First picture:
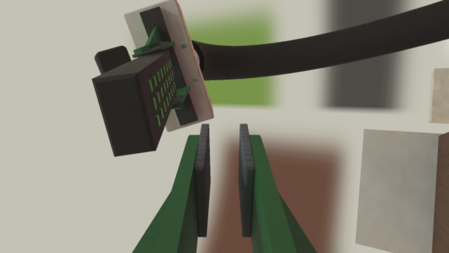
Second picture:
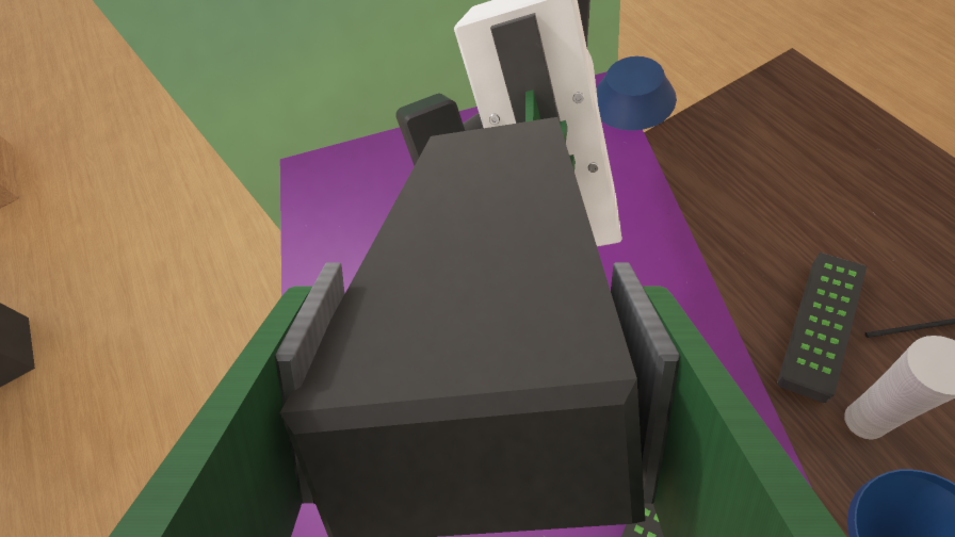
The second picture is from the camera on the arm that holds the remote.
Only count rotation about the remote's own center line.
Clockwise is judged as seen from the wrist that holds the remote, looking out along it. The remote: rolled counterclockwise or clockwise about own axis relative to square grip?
Counterclockwise

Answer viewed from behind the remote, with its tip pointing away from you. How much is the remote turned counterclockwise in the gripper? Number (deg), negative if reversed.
9

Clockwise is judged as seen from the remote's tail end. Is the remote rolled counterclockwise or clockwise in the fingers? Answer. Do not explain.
Counterclockwise
